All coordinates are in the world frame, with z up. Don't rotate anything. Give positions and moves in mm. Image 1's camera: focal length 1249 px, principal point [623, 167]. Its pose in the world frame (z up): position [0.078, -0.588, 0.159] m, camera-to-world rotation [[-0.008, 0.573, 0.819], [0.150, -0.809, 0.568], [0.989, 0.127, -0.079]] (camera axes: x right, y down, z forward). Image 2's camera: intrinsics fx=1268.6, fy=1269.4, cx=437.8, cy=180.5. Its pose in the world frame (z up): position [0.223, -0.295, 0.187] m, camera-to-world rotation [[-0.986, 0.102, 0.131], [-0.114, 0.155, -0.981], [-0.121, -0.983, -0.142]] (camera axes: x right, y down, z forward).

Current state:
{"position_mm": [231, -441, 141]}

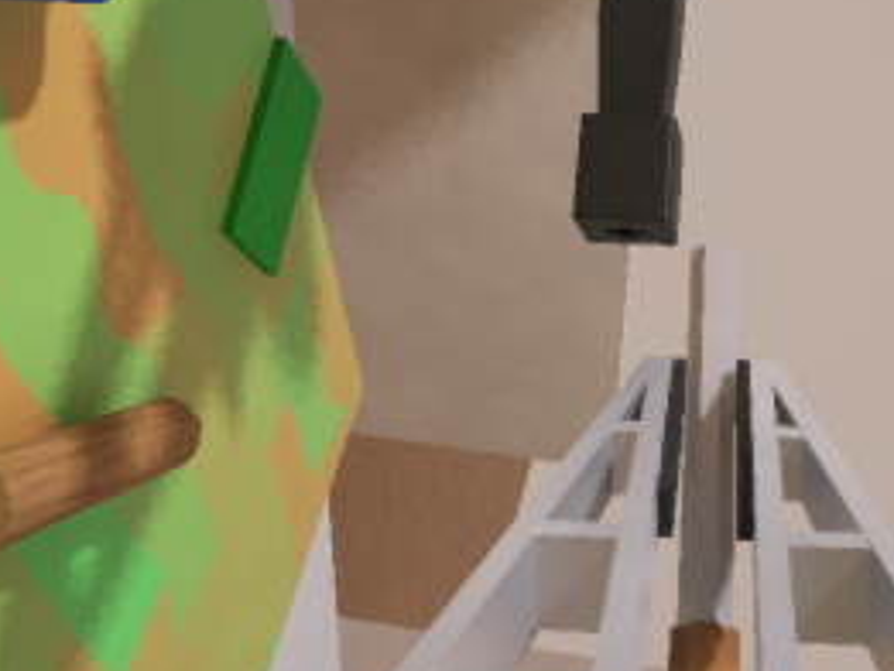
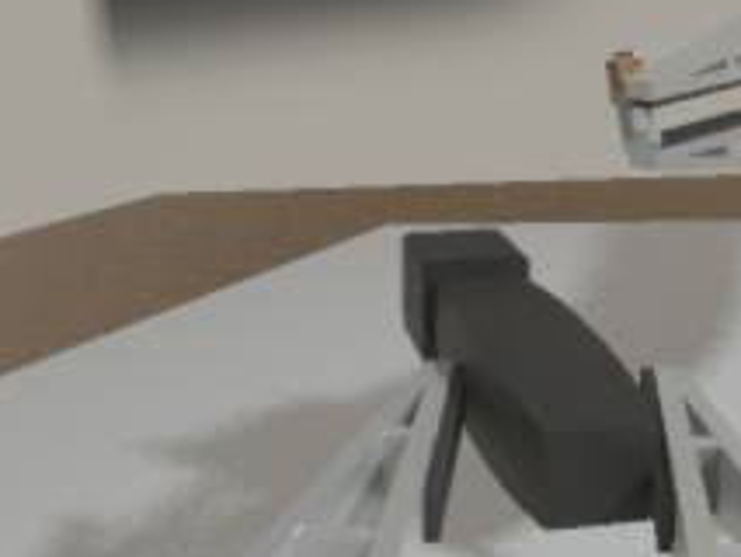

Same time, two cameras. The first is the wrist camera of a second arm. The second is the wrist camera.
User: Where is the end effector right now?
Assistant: [231, -441, 141]
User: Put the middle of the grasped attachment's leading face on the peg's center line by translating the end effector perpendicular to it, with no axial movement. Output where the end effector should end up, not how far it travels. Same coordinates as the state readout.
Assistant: [200, -440, 153]
